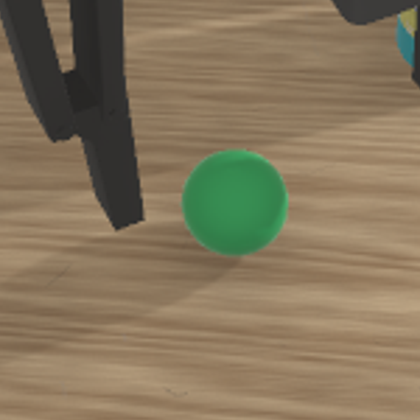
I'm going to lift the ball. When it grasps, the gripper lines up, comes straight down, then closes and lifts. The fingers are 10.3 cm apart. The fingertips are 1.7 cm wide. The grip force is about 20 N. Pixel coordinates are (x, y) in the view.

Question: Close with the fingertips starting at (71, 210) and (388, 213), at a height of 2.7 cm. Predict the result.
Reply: It slips out of the fingers as they lift.
